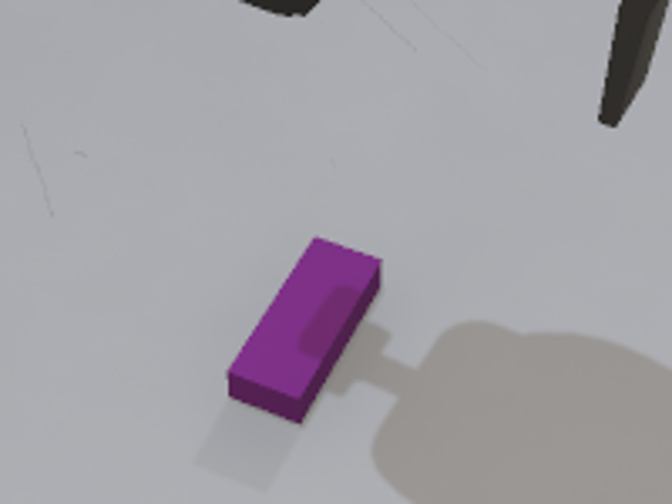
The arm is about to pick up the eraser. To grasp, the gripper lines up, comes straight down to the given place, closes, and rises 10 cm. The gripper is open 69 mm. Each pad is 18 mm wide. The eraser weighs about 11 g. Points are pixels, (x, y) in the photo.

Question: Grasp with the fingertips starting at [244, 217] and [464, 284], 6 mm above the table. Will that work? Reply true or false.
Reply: true
